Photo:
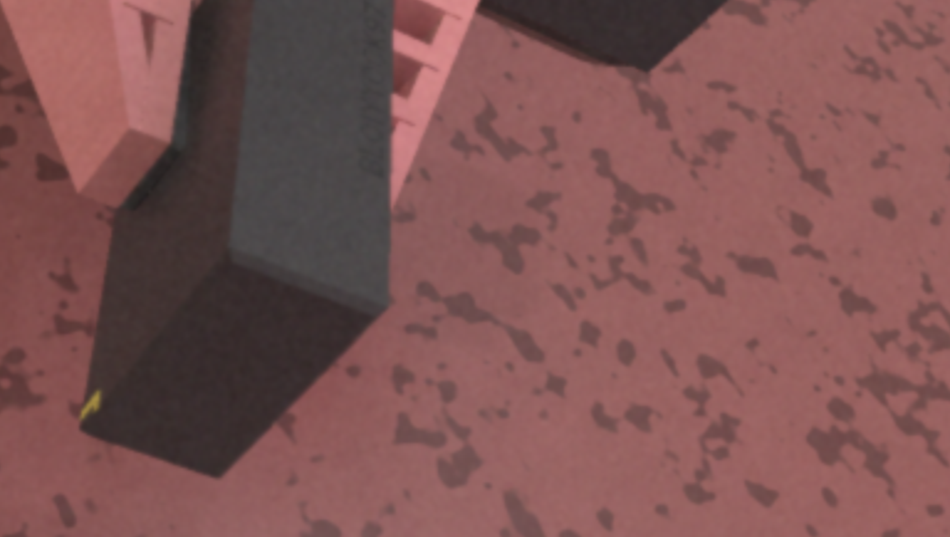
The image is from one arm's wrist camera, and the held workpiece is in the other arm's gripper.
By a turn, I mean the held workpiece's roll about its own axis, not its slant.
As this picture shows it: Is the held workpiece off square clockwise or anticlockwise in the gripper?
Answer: Anticlockwise

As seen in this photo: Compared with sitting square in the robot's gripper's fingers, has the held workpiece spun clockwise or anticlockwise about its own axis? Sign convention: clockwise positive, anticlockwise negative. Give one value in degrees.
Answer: -3

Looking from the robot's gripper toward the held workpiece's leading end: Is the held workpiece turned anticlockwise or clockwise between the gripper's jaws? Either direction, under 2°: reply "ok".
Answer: Clockwise
